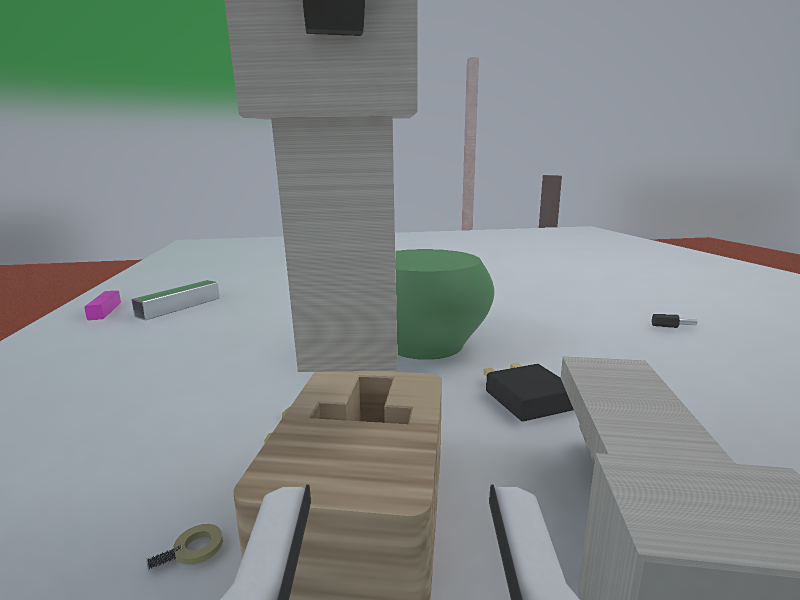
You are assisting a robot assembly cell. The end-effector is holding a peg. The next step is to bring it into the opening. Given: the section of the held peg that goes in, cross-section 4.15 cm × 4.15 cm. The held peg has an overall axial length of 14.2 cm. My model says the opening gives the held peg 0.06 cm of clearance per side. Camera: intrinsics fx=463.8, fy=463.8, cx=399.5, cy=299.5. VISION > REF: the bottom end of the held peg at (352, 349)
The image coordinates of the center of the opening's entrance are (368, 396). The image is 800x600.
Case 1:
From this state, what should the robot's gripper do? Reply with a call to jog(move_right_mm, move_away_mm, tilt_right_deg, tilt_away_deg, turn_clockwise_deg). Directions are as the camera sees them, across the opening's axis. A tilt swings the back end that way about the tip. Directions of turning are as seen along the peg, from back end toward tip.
jog(6.6, -1.2, 1, 4, 7)
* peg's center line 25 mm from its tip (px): (349, 297)
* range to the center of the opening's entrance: 22.4 cm
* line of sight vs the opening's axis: 62 deg
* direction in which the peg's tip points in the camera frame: [0.02, 0.94, 0.35]
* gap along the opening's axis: 23.8 mm
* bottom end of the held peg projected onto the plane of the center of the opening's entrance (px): (354, 395)
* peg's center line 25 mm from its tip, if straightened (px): (350, 296)
